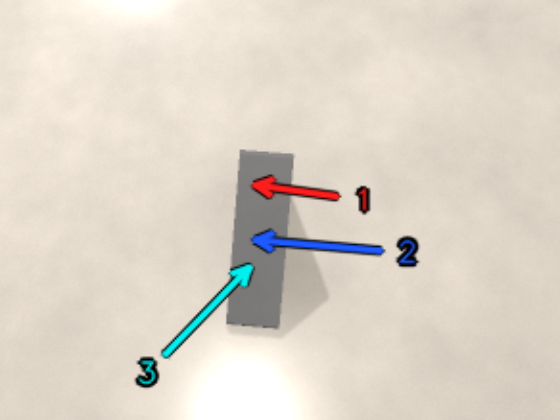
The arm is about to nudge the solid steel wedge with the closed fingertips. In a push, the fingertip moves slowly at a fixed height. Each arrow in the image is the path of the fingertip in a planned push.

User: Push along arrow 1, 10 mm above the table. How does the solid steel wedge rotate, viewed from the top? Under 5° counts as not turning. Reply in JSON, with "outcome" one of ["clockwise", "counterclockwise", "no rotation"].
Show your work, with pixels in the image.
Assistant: The push goes from (336, 196) to (255, 185).
In the image, it goes mostly left.
The center of mass is at (260, 223).
The push's line passes above the center of mass.
Pushing left, above the center of mass, turns it counterclockwise.
Answer: {"outcome": "counterclockwise"}
